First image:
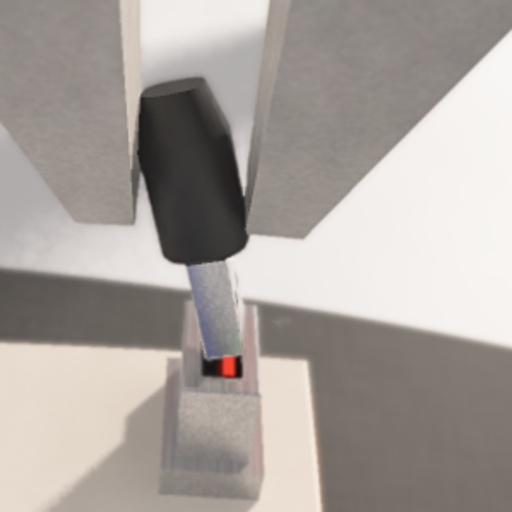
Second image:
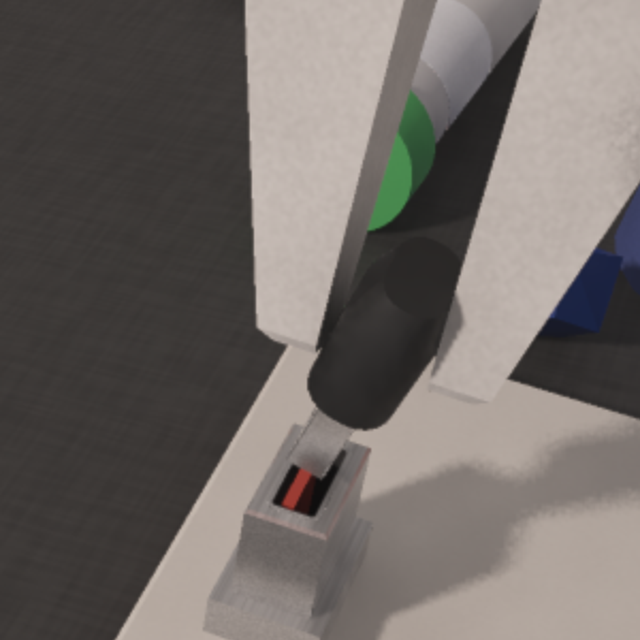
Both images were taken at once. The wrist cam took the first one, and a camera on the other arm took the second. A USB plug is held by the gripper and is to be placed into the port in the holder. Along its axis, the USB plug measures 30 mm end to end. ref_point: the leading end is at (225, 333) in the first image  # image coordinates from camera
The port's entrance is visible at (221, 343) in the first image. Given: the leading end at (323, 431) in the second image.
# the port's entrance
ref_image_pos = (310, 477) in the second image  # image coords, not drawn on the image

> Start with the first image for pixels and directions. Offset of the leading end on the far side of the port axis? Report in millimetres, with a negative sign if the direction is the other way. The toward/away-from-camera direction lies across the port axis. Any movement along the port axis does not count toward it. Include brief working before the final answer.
The first image: leading end at (225, 333), port at (221, 343)
The second image: leading end at (323, 431), port at (310, 477)
Let g be the gap along the axis, d the offset away from the first image's camera, and s the offset to the right in the first image
s ≈ 0.4 mm
In the first image it looks 1.2 mm out along the axis: 0.74 g + 0.67 d = 1.2
In the second image it looks 5.4 mm out along the axis: 0.76 g - 0.63 d + 0.18 s = 5.4
Solving: g = 4.4 mm, d = -3.1 mm
Final answer: -3.1
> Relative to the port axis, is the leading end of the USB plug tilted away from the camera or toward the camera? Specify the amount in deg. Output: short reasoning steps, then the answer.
If it were straight, the USB plug would be seen about 49° from end-on
It's seen about 63° from end-on
Its tail end leans 63 - 49 = 14° away from the camera, so its leading end points toward the camera
Final answer: toward, 14°
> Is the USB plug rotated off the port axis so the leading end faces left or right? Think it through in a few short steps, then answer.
Leading end at (225, 333)
30 mm back along its center line: (173, 88)
If it were straight, that would be at (252, 106)
The difference has a component of 83.5 px left
At about 10.05 px/mm, that's 83.5 / 10.05 = 8.3 mm
Its tail end leans asin(8.3 / 30) = 16° that way, so its leading end points right
Final answer: right
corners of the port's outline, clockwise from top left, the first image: (201, 309), (240, 312), (243, 379), (200, 377)
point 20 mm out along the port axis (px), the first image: (237, 210)
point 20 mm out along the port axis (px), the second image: (339, 334)
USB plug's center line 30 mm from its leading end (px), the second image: (422, 278)
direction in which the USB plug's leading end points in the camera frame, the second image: [-0.20, 0.45, 0.87]
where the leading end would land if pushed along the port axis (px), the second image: (317, 460)
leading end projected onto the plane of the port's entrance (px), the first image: (222, 360)
